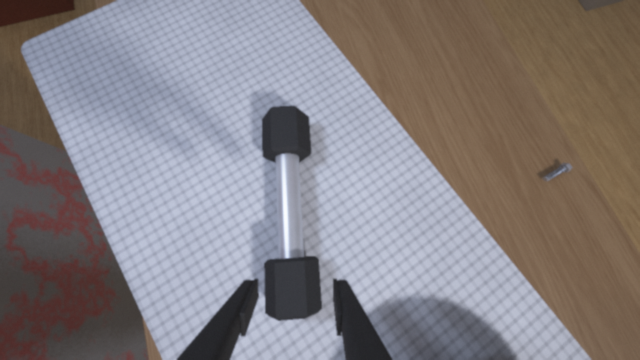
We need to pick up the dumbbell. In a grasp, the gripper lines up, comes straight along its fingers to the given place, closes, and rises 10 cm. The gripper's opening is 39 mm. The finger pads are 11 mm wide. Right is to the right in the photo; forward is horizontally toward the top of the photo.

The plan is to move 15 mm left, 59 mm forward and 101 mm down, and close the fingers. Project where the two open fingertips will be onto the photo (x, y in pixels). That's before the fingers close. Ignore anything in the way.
(268, 207) and (309, 207)

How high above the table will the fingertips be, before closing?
32 mm

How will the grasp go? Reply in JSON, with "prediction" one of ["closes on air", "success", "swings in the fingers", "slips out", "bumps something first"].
{"prediction": "slips out"}

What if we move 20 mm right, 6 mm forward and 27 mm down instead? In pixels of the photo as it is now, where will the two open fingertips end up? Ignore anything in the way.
(299, 272) and (360, 272)

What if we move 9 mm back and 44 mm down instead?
(271, 293) and (328, 293)

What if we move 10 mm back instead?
(257, 308) and (333, 308)

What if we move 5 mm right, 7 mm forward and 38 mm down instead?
(279, 268) and (336, 268)
